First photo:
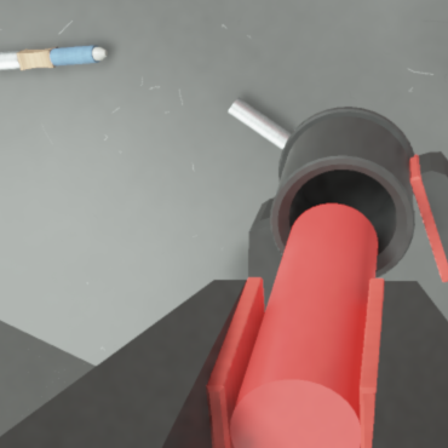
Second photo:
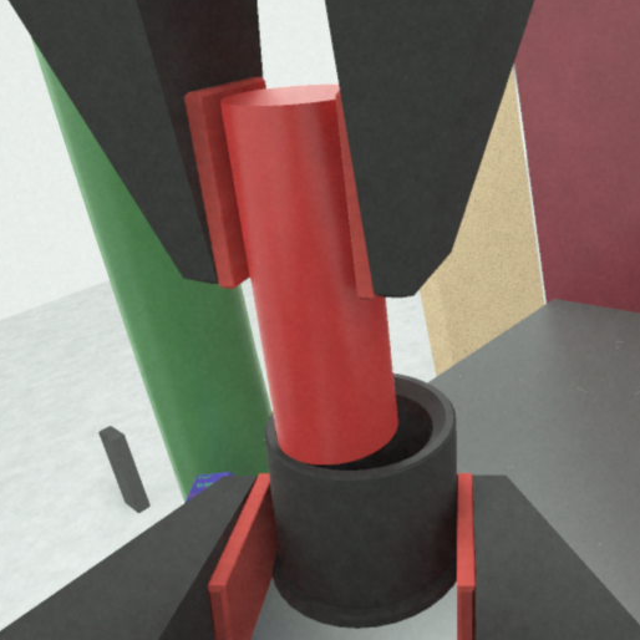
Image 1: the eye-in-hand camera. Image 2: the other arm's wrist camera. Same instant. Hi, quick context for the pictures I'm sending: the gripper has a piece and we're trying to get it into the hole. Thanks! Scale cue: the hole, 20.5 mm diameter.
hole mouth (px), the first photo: (342, 223)
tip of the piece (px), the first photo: (333, 243)
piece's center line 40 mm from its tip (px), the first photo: (302, 400)
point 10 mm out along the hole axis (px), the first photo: (339, 251)
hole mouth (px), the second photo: (361, 417)
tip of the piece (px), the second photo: (338, 427)
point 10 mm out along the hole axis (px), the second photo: (357, 355)
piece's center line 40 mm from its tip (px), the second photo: (300, 141)
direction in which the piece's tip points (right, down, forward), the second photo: [0.06, 0.93, 0.36]
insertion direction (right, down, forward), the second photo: [0.01, 0.93, 0.36]
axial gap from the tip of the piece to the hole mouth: 0.5 mm
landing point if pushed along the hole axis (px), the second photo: (338, 430)
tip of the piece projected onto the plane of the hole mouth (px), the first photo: (333, 242)

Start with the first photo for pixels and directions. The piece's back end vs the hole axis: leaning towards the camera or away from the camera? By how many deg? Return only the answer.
away, 1°

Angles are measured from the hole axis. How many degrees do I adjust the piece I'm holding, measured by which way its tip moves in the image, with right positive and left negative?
-2°

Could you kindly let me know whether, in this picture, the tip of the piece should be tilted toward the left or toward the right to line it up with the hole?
The tip should be tilted toward the left.

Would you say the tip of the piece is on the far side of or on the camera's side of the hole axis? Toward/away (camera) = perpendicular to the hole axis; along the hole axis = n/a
far side
